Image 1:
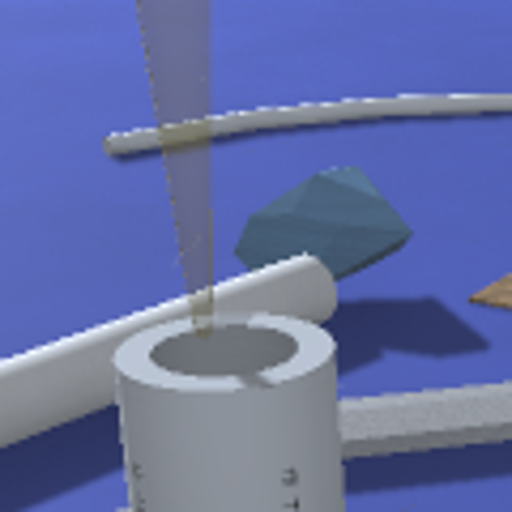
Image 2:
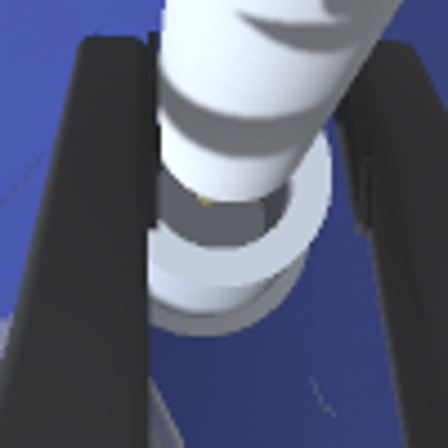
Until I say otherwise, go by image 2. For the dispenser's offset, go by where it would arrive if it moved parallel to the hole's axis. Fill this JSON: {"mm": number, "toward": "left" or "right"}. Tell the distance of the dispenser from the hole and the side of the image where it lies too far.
{"mm": 1.4, "toward": "left"}

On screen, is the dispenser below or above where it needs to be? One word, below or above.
below

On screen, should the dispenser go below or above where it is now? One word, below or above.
above
